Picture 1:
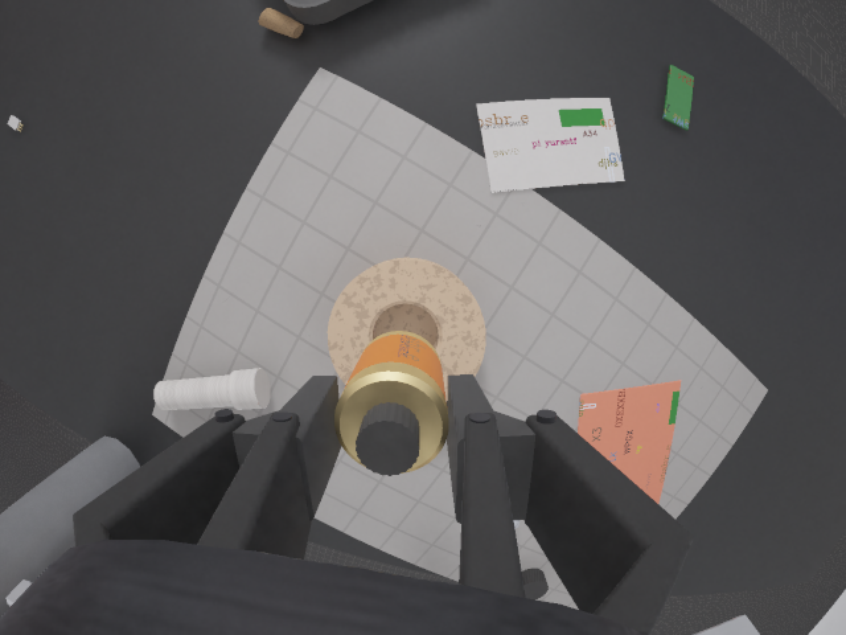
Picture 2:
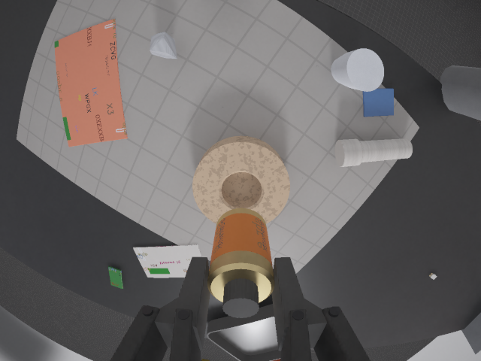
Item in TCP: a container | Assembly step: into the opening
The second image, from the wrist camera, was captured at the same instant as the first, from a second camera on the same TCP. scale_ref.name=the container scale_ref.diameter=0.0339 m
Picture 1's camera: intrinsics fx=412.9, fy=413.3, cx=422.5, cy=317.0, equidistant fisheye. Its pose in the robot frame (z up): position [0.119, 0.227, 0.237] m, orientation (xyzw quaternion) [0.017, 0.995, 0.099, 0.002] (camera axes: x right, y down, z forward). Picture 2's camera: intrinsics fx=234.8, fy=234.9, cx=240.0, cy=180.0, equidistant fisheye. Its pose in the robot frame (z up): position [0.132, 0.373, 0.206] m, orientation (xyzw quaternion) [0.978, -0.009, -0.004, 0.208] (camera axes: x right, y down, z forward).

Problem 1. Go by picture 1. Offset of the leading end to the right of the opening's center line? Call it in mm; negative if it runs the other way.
0.2
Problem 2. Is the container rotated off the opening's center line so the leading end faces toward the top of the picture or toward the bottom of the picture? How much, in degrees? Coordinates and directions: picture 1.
0°
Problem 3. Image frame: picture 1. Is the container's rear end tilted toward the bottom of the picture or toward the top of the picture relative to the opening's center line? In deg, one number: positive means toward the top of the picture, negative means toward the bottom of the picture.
0
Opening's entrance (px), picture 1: (405, 337)
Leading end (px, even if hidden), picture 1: (400, 369)
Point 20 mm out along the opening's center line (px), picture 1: (403, 347)
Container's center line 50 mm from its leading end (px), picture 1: (391, 423)
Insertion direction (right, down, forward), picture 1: [0.00, -0.20, 0.98]
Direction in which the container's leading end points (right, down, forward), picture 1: [0.00, -0.20, 0.98]
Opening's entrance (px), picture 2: (241, 191)
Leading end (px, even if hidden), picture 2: (241, 228)
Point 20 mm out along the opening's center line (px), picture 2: (241, 203)
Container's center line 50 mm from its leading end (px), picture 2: (241, 284)
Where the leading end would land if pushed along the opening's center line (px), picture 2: (241, 191)
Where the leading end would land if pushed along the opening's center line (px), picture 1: (405, 337)
